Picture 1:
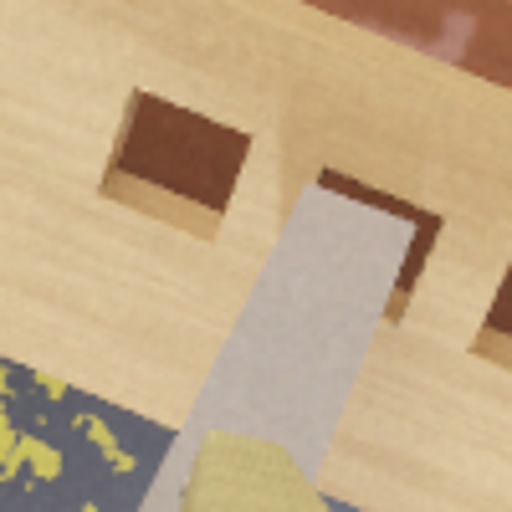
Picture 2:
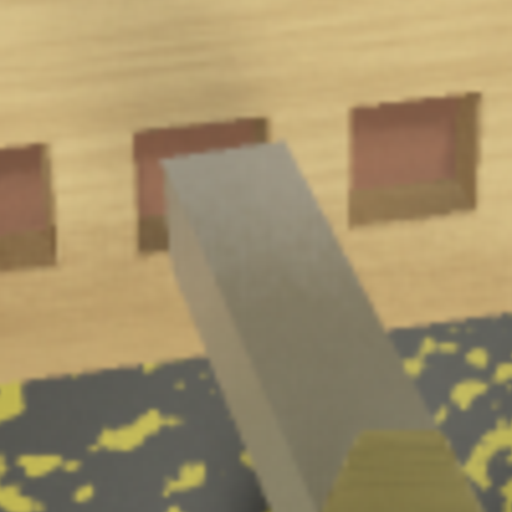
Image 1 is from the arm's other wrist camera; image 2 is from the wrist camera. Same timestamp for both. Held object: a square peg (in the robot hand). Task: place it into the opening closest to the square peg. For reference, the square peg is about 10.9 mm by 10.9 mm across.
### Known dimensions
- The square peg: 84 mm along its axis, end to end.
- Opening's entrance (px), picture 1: [361, 247]
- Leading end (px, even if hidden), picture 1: [344, 250]
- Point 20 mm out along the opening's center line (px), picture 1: [319, 345]
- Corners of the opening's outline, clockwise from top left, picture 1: [324, 169], [444, 219], [397, 324], [281, 275]
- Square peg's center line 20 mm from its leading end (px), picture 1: [299, 349]
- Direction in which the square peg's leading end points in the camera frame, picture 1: [0.24, -0.50, 0.83]
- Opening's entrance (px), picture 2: [204, 187]
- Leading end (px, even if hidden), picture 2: [226, 202]
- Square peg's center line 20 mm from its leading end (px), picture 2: [280, 318]
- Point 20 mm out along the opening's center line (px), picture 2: [256, 301]
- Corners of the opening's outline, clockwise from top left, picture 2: [133, 133], [270, 117], [272, 238], [140, 255]
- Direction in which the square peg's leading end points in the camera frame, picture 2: [-0.28, -0.56, 0.78]
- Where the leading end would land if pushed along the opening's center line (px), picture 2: [219, 188]
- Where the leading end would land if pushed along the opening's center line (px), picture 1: [349, 239]
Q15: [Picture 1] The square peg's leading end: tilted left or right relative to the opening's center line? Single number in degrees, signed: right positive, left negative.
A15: 0
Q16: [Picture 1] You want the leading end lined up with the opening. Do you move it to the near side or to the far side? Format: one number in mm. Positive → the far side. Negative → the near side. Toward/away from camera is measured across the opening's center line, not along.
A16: 0
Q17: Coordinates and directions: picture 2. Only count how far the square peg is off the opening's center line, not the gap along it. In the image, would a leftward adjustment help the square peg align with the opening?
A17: Yes
